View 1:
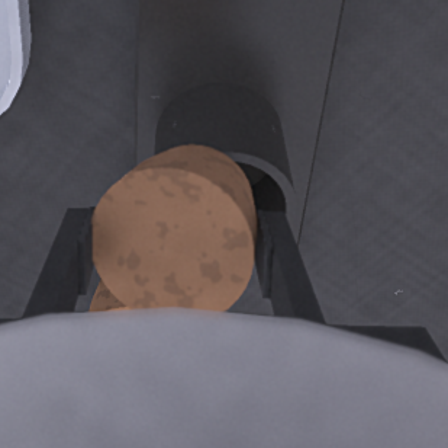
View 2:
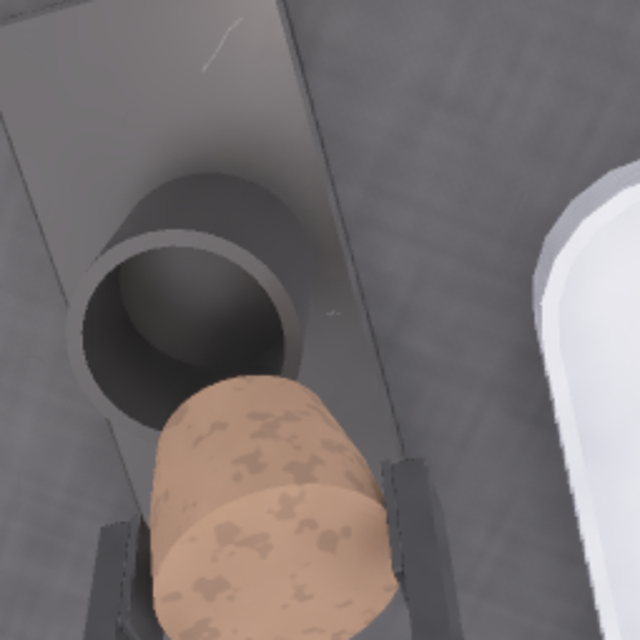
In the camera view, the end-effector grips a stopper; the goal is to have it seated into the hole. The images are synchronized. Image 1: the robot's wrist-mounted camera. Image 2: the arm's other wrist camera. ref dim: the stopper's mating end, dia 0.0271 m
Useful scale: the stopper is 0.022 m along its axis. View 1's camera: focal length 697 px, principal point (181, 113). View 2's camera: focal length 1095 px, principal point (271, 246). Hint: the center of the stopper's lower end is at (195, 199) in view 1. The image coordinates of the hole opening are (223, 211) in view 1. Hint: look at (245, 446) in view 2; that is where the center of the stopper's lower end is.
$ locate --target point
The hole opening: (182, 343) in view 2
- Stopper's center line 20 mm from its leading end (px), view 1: (172, 242)
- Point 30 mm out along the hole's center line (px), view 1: (230, 318)
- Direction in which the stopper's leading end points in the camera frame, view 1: [0.22, -0.25, 0.94]
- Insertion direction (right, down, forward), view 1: [0.01, -0.55, 0.84]
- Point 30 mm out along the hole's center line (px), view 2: (134, 455)
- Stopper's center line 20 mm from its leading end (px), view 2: (278, 565)
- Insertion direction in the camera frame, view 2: [0.10, -0.32, 0.94]
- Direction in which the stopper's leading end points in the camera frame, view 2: [-0.20, -0.52, 0.83]
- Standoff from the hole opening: 10.3 mm
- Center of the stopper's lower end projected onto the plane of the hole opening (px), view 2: (254, 409)
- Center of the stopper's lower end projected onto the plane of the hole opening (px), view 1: (195, 168)
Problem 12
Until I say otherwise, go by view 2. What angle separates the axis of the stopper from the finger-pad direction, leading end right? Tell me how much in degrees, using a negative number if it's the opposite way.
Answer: -13
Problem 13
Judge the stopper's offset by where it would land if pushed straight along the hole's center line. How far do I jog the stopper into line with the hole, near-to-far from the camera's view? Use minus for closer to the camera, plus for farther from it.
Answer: -5.9 mm
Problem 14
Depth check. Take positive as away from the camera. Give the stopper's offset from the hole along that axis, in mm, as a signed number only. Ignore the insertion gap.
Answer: +5.9
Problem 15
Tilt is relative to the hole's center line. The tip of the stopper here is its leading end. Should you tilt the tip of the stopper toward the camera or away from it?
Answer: away
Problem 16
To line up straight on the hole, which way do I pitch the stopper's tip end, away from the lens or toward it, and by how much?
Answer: Away from the lens, 8°
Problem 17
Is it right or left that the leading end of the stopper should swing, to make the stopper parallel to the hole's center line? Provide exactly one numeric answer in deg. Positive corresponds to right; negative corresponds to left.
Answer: 20
